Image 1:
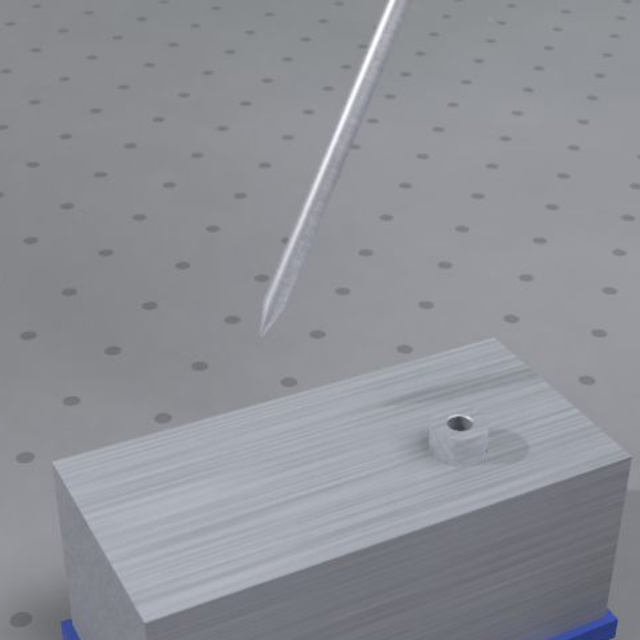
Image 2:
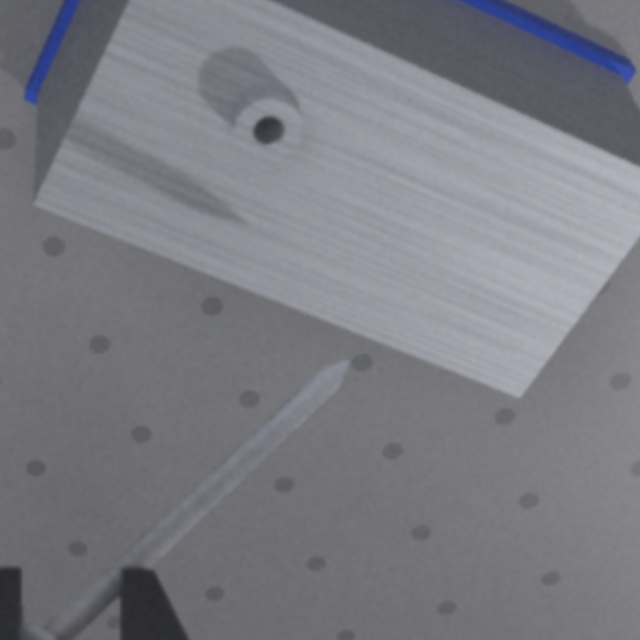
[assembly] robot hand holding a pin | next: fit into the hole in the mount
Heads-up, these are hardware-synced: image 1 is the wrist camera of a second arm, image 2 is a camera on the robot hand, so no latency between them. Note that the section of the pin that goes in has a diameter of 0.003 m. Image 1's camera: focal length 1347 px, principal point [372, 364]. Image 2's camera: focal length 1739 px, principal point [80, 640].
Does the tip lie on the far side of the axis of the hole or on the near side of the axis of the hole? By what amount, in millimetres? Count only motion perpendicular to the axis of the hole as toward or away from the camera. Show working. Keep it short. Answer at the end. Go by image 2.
Image 2: tip at [347, 361], hole at [268, 131]
Image 1: tip at [260, 336], hole at [459, 422]
Let g be the gap along the axis, d the offset away from image 2's camera, and s the offset to the right in image 2
s ≈ 4.0 mm
In image 2 it looks 27.9 mm out along the axis: 0.45 g + 0.89 d - 0.02 s = 27.9
In image 1 it looks 9.2 mm out along the axis: 0.82 g + 0.17 d - 0.55 s = 9.2
Solving: g = 8.2 mm, d = 27.3 mm
=> 27.3 mm to the far side

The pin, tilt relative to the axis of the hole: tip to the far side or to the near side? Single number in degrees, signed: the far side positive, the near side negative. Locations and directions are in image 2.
11

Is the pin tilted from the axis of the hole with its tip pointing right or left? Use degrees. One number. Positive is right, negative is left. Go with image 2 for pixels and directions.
33
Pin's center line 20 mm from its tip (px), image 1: [318, 195]
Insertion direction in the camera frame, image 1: [-0.03, 0.84, 0.55]
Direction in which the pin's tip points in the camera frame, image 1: [-0.39, 0.92, 0.08]
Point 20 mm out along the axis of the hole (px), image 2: [283, 220]
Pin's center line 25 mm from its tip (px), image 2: [241, 461]
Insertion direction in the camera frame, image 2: [0.00, -0.68, 0.73]
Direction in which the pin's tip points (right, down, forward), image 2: [0.56, -0.54, 0.63]
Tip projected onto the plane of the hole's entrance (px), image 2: [339, 323]
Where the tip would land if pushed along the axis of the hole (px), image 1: [261, 388]
